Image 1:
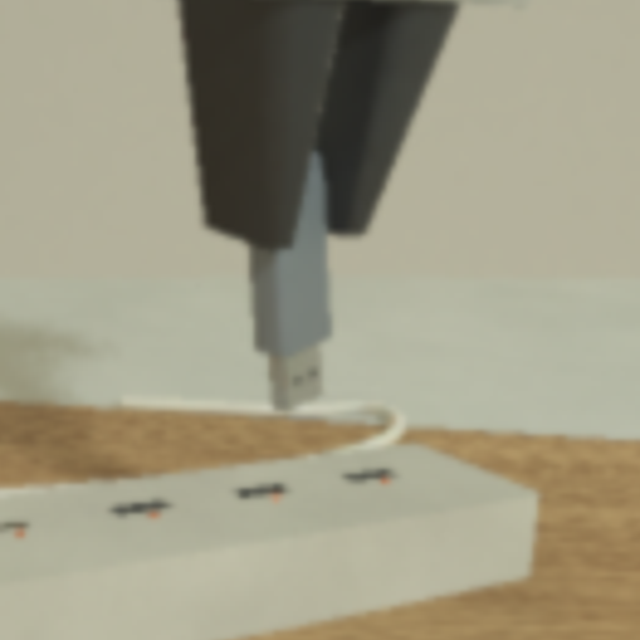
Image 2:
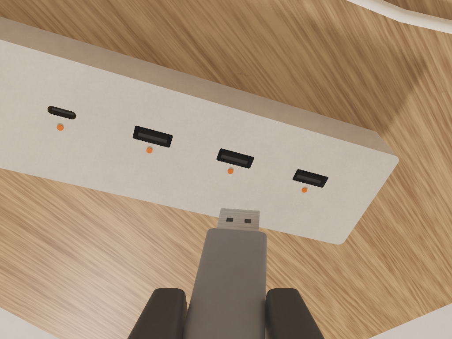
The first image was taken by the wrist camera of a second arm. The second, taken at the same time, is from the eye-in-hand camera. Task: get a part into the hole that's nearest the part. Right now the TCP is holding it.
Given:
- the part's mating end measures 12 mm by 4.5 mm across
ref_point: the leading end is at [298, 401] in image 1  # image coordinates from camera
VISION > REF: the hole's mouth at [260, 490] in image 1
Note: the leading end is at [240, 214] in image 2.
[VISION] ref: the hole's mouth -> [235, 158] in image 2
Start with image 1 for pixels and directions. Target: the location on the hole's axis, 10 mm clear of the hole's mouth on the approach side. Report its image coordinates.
[263, 444]
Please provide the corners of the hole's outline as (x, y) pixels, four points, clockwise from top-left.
[228, 491], [278, 484], [292, 490], [242, 497]
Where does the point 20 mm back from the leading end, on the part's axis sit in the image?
[291, 306]
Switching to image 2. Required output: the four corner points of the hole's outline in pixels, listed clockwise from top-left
[220, 148], [254, 157], [249, 168], [215, 160]
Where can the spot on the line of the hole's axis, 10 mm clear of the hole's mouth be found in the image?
[237, 174]
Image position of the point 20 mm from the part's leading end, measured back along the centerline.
[234, 260]
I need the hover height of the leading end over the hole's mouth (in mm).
21
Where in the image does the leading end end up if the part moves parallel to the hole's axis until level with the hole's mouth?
[235, 177]
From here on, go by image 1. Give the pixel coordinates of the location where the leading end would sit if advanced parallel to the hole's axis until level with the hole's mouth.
[291, 499]
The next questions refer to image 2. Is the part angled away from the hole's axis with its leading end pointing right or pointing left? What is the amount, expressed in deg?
8° right
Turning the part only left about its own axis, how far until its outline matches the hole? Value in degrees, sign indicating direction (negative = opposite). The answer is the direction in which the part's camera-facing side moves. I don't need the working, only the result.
-19
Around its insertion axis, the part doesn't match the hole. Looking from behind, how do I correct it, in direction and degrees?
Clockwise by 19°
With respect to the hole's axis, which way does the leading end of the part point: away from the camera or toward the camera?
away
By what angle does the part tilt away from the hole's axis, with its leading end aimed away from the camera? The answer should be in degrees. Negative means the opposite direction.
+4
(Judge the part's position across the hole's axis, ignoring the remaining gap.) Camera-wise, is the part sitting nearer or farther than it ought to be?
farther
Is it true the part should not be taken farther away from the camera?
Yes
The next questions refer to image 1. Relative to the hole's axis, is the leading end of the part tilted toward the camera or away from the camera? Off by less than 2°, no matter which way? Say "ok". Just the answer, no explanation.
away
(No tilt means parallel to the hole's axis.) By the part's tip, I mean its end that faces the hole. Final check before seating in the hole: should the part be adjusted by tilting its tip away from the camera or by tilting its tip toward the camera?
It should be adjusted by tilting its tip 5° toward the camera.
